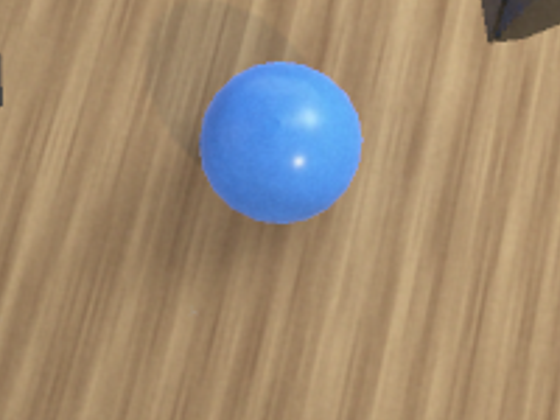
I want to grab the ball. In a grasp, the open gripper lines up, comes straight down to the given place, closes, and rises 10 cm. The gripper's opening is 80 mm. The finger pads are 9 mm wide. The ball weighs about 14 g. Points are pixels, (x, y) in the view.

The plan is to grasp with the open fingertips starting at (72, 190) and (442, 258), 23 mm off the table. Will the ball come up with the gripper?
No
